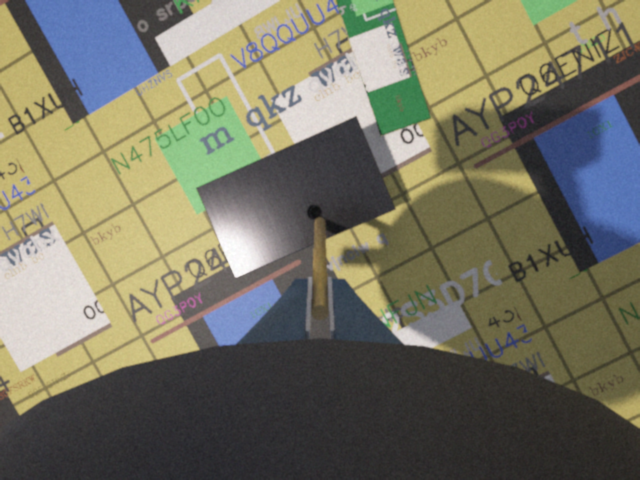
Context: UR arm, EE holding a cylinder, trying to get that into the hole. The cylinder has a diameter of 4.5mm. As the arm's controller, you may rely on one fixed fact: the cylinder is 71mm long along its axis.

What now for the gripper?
Tilt the cylinder's rear end 3 degrees to the left and 18 degrees toward the top of the picture, pivoting on its leading end. Move the cylinder 2.5 mm to the left and 4.4 mm toward the top of the picture. Then slide it straight in.
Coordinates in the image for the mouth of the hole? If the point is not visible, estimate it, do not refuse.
[314, 212]
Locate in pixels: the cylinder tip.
[319, 222]
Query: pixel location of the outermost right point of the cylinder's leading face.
[325, 222]
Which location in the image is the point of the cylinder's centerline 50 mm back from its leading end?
[319, 275]
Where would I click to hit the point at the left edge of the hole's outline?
[307, 212]
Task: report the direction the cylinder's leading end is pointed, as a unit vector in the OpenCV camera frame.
[0.00, -0.37, 0.93]
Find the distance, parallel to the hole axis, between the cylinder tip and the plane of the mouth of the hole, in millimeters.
Can't tell exactly when looking along the axis: roughly 0 to 9 mm. A side view would settle it.
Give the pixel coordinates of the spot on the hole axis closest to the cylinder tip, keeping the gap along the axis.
[314, 212]
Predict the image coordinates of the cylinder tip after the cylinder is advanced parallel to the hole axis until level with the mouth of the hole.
[320, 222]
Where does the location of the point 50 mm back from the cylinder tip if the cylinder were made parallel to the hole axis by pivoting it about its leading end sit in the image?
[312, 224]
